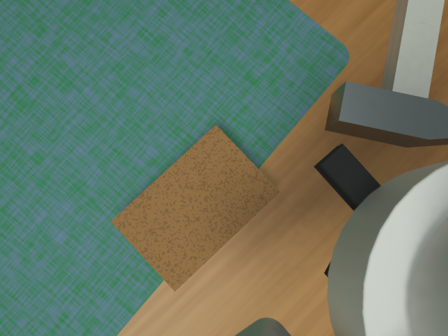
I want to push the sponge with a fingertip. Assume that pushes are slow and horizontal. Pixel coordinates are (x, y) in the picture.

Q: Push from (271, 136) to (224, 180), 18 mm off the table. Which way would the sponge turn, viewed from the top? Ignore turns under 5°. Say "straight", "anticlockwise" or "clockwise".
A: straight
